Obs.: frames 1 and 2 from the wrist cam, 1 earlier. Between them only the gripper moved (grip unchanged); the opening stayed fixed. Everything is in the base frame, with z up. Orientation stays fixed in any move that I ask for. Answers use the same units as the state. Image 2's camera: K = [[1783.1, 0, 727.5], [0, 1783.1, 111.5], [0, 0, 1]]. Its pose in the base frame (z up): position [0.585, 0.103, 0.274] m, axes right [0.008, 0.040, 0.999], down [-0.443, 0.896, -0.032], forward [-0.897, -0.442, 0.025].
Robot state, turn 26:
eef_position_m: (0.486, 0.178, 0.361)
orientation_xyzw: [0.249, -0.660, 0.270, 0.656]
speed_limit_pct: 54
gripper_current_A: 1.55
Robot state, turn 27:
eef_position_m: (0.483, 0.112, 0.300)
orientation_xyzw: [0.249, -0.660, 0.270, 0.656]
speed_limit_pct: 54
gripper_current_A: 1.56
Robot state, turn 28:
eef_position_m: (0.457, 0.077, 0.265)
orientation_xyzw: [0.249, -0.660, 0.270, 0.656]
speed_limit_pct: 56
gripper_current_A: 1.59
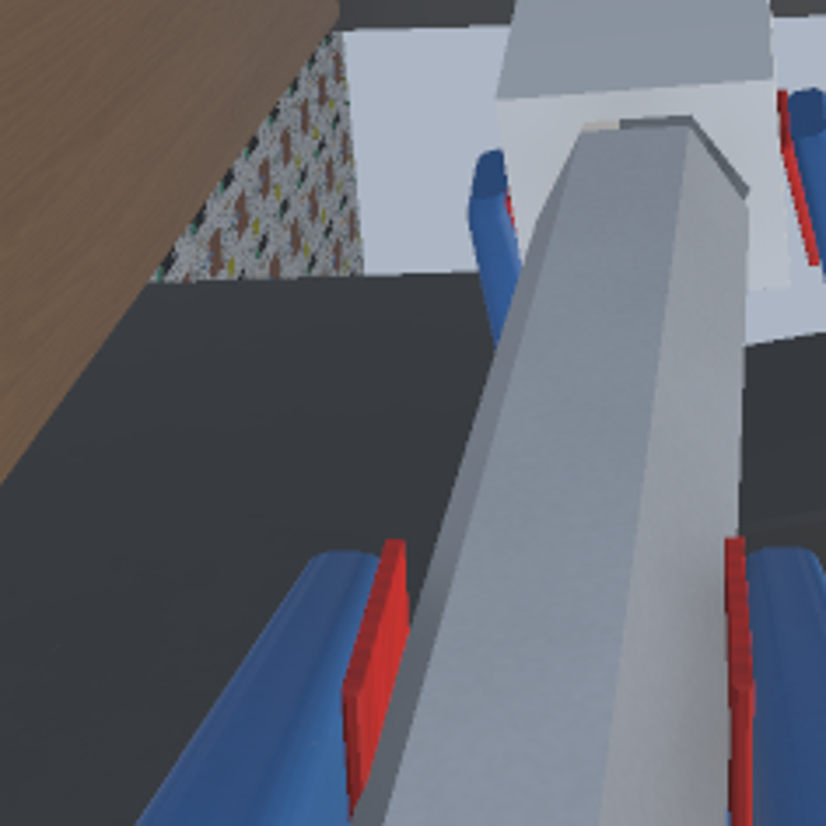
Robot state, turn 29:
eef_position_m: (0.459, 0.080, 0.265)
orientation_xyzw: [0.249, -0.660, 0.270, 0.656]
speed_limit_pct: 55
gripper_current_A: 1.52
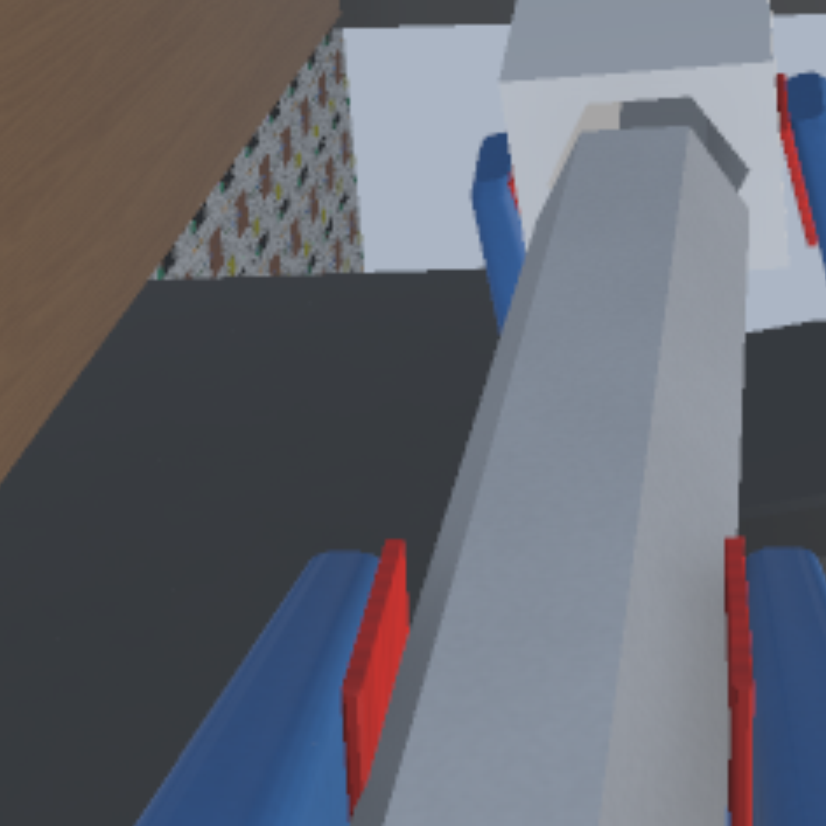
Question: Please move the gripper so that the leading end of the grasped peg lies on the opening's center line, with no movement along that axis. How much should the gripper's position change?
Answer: (-0.002, 0.001, 0.000)
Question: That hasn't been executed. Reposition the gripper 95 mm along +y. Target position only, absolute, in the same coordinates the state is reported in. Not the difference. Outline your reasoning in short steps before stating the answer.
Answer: Now at (0.459, 0.080, 0.265)
Move by (0.000, 0.095, 0.000)
x: 0.459 + 0.000 = 0.459
y: 0.080 + 0.095 = 0.175
z: 0.265 + 0.000 = 0.265
So: (0.459, 0.175, 0.265)
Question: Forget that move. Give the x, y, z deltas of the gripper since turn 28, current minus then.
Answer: (0.002, 0.003, 0.000)
